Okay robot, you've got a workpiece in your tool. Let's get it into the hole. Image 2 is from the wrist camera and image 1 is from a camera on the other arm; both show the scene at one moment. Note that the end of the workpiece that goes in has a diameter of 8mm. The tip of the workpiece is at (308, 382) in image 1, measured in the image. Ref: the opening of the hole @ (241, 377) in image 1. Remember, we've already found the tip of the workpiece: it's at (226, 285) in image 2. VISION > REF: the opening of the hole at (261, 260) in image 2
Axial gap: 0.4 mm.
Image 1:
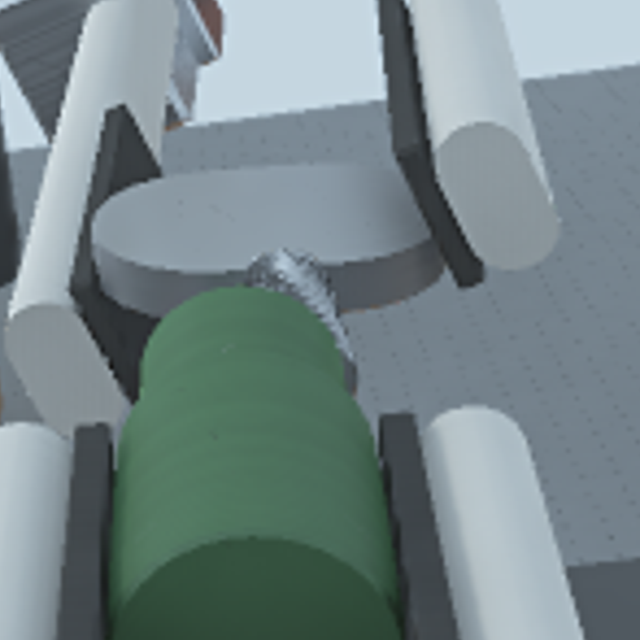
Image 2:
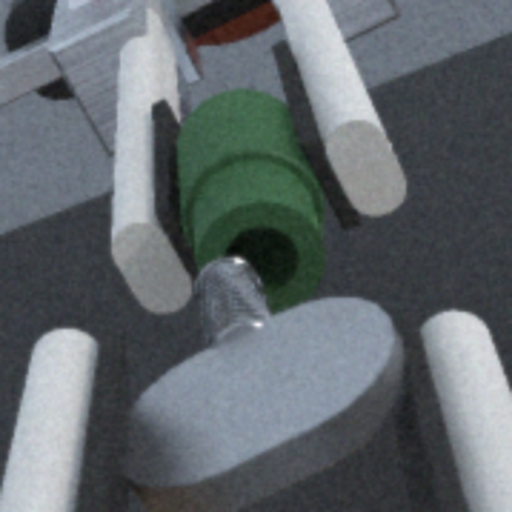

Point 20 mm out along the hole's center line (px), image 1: (236, 261)
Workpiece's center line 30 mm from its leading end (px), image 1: (265, 223)
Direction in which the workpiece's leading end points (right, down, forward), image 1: [0.02, 0.29, -0.96]
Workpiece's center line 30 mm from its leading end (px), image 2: (267, 424)
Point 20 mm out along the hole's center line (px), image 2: (276, 347)
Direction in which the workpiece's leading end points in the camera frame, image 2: [-0.07, -0.30, 0.95]
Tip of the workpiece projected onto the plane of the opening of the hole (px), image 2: (226, 284)
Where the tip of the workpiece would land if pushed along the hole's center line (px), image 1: (309, 385)

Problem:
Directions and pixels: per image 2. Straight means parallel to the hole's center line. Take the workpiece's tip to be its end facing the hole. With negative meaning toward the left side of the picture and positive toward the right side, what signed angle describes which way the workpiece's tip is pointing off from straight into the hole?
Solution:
-4.4°

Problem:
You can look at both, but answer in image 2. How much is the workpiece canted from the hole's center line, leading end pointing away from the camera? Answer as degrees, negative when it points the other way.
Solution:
+0.3

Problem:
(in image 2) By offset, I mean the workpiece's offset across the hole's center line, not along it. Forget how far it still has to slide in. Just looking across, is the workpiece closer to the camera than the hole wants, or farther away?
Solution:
farther away

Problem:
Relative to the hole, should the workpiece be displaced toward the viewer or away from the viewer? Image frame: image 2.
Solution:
Toward the viewer

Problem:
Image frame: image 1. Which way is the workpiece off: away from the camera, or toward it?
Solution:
away
